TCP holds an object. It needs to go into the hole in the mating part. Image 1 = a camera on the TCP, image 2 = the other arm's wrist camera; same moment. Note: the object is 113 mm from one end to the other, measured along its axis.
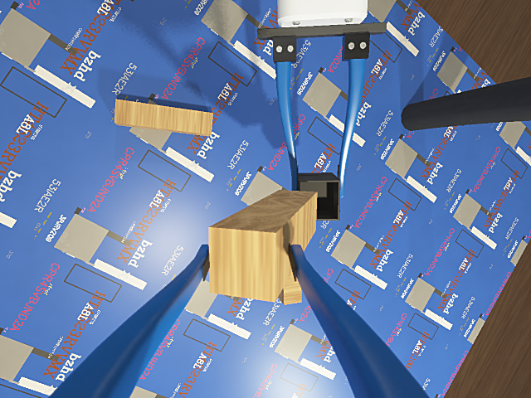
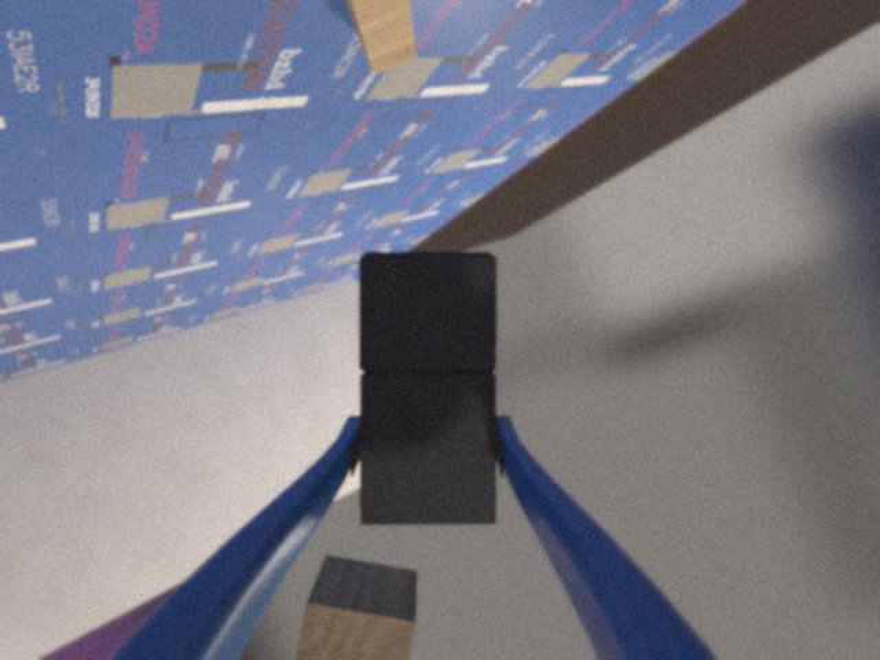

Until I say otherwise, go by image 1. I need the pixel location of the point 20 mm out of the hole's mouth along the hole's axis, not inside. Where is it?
[321, 205]

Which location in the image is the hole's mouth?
[319, 200]

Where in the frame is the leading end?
[297, 209]

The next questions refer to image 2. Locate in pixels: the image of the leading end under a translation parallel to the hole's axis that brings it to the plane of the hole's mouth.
[366, 498]

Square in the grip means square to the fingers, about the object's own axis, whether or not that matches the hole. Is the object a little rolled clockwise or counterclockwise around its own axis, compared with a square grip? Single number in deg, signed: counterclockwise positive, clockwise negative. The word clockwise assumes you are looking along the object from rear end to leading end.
0

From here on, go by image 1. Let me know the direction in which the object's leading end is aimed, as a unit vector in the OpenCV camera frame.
[0.28, -0.15, 0.95]

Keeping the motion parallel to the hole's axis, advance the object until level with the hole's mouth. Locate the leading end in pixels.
[297, 203]

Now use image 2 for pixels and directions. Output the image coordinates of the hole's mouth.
[429, 502]

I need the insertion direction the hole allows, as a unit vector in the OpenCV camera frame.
[0.00, -1.00, -0.04]

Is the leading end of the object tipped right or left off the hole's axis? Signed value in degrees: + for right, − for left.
11

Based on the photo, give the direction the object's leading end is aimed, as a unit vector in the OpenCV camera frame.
[0.19, -0.98, -0.02]

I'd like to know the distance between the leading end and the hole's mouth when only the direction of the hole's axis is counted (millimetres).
23.4

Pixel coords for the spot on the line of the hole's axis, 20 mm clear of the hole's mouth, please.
[429, 577]

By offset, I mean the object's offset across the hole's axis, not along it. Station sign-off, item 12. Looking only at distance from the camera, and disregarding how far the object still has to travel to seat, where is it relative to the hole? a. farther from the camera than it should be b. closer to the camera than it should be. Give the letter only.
a

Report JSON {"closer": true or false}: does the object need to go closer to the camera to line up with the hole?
{"closer": true}

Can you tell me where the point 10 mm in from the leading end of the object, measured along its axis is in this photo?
[360, 621]

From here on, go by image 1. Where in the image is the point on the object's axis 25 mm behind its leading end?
[289, 217]

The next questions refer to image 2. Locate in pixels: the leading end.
[367, 585]
